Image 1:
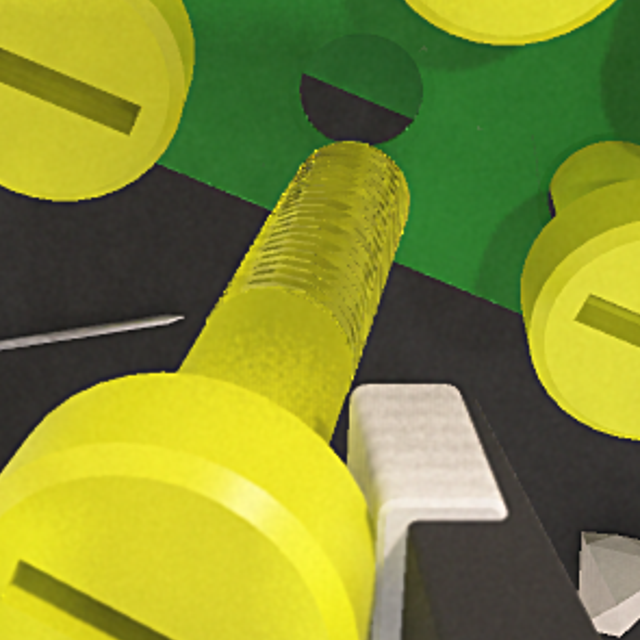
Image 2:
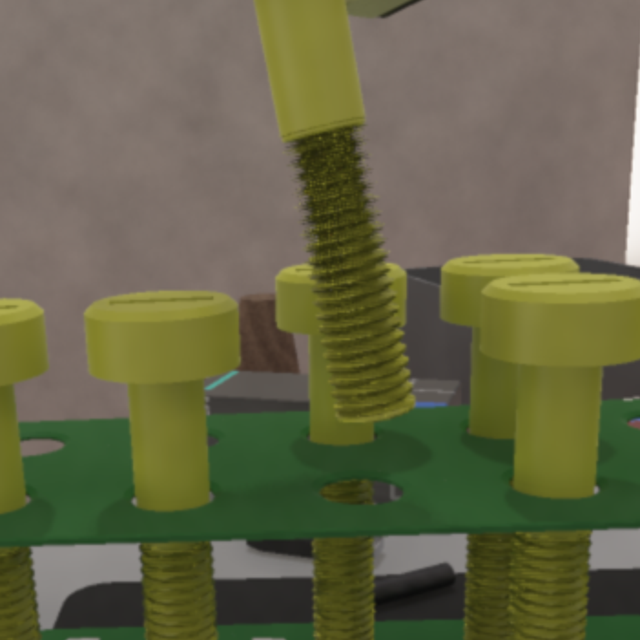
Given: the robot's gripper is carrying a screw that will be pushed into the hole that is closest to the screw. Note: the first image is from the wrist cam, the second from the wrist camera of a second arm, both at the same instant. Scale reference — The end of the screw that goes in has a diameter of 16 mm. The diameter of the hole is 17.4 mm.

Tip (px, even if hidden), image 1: [351, 196]
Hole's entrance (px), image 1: [361, 93]
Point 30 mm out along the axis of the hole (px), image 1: [361, 180]
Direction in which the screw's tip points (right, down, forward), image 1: [0.24, -0.31, 0.92]
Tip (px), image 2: [375, 412]
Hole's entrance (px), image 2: [360, 486]
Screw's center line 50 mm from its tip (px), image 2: [326, 149]
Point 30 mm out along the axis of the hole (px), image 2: [360, 343]
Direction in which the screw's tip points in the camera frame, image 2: [0.22, 0.95, 0.21]
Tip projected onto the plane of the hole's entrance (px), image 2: [375, 499]
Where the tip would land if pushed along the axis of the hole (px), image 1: [351, 144]

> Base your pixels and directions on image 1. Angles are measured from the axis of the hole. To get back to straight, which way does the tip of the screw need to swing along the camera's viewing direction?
Toward the camera

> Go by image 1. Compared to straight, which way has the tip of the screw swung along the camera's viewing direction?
Away from the camera

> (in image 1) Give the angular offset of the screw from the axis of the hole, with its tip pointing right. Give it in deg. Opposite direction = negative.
7.9

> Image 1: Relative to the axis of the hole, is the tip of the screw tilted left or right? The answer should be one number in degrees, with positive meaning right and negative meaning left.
7.9

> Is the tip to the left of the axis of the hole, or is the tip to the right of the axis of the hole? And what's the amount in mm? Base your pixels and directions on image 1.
Left, 1 mm

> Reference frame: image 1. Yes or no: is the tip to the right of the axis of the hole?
No

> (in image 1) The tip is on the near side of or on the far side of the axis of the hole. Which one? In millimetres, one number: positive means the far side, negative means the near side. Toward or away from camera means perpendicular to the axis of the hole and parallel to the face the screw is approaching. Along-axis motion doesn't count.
8

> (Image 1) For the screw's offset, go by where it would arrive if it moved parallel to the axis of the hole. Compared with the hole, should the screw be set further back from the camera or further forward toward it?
Further forward

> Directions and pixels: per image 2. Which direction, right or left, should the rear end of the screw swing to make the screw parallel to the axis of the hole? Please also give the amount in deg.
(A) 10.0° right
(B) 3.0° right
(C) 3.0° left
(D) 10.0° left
A
